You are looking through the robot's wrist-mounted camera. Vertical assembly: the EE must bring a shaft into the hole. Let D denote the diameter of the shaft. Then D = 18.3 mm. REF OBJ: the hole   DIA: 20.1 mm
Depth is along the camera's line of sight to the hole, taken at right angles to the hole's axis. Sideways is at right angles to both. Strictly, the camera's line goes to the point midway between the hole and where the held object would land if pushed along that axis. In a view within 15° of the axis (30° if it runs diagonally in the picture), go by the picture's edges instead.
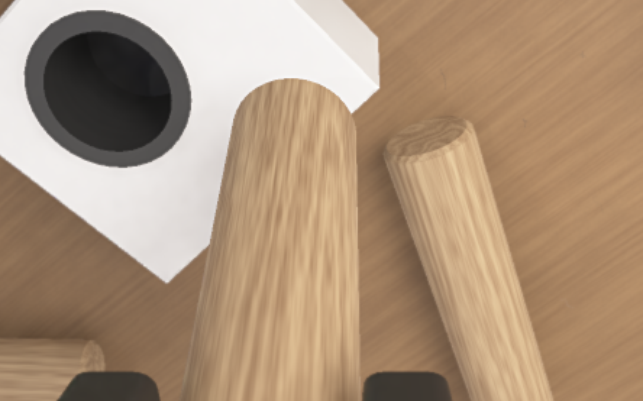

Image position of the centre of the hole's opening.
(108, 93)

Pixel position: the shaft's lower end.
(295, 130)

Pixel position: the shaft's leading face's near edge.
(318, 87)

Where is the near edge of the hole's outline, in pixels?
(129, 39)

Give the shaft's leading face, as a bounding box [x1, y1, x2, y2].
[240, 81, 348, 176]

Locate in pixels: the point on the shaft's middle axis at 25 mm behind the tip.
(286, 228)

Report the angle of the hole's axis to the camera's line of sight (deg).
25

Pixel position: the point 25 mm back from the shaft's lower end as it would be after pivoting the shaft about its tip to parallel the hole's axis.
(281, 205)

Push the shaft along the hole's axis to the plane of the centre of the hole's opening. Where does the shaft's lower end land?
(300, 99)

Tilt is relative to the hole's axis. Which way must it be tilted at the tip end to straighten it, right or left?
right

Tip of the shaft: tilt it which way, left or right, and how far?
5° to the right

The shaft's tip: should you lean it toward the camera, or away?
away

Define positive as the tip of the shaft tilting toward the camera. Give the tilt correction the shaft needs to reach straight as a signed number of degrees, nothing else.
-7

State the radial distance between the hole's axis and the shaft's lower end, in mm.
30.8
